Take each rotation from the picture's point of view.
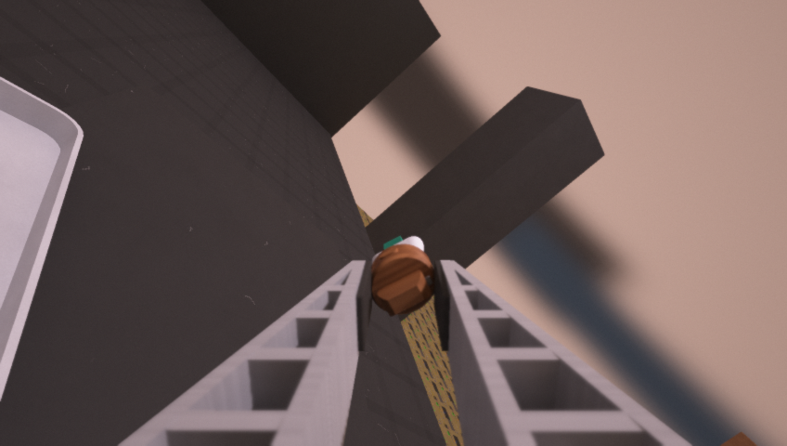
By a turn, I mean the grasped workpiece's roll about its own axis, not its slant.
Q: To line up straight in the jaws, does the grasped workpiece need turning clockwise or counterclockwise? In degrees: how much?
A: 27 degrees clockwise
